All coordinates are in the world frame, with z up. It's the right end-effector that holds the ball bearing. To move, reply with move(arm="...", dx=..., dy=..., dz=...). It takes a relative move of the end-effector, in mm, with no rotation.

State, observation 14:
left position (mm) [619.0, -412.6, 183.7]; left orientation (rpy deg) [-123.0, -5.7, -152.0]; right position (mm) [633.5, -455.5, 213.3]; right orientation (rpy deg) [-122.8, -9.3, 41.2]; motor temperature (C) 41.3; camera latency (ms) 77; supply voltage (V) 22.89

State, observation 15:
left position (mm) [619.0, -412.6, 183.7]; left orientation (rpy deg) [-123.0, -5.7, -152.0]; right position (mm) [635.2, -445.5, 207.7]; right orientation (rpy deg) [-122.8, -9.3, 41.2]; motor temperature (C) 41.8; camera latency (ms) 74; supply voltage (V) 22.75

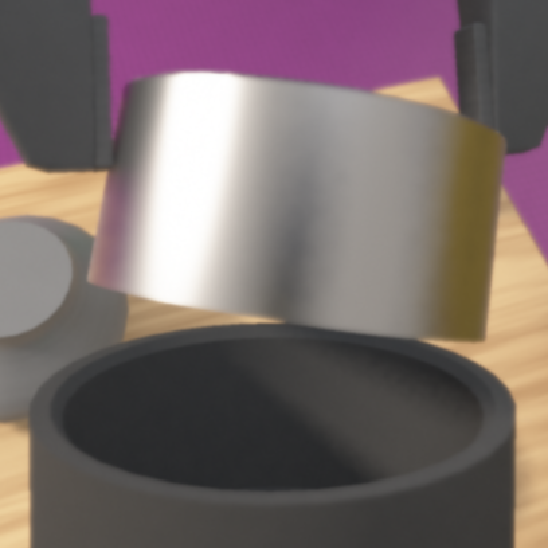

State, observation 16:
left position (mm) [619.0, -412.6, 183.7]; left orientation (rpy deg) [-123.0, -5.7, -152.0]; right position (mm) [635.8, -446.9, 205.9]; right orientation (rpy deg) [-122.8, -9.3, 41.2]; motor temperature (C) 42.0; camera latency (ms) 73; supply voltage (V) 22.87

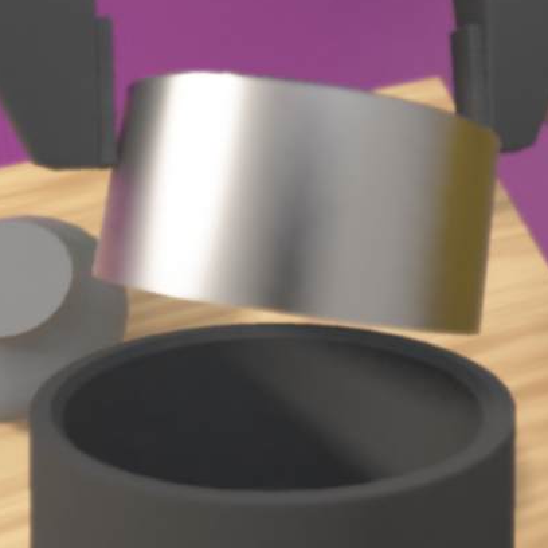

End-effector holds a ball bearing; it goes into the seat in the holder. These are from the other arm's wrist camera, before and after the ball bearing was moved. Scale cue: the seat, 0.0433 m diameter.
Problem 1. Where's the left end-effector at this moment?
[619.0, -412.6, 183.7]

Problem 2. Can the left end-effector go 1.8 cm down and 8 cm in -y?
move(arm="left", dx=0.0, dy=-80.0, dz=-18.0)
